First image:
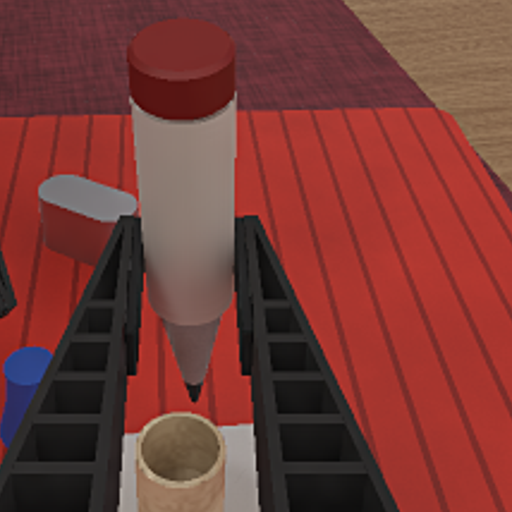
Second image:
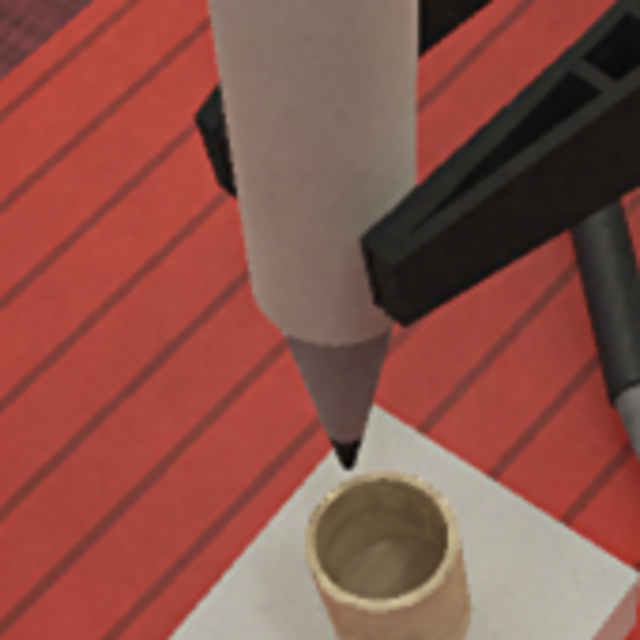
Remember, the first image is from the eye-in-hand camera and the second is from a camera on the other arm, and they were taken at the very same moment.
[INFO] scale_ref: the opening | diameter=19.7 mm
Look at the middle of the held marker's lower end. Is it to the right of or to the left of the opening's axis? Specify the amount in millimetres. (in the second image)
left, 1.6 mm

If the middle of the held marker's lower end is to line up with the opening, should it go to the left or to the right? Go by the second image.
right

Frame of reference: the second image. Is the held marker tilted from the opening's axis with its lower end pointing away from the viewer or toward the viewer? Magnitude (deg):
toward, 2°

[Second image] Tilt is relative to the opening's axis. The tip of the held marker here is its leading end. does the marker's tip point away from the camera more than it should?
no

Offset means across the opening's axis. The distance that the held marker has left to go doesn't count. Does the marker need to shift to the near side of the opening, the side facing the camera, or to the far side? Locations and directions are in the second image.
near

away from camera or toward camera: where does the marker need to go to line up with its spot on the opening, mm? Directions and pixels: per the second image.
toward camera, 3.1 mm

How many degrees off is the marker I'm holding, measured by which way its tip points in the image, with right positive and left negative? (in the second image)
-7°
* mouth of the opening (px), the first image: [180, 447]
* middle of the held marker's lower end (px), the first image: [194, 399]
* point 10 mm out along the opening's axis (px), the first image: [180, 420]
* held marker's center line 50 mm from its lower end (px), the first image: [189, 253]
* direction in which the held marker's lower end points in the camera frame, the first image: [0.03, 0.78, 0.62]
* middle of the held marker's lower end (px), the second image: [348, 465]
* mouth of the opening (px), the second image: [381, 538]
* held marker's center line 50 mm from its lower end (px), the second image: [328, 206]
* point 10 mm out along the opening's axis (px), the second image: [372, 507]
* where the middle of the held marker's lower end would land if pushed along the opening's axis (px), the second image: [365, 523]
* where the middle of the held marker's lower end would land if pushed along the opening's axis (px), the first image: [194, 448]

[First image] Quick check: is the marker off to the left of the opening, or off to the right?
It's off to the right.
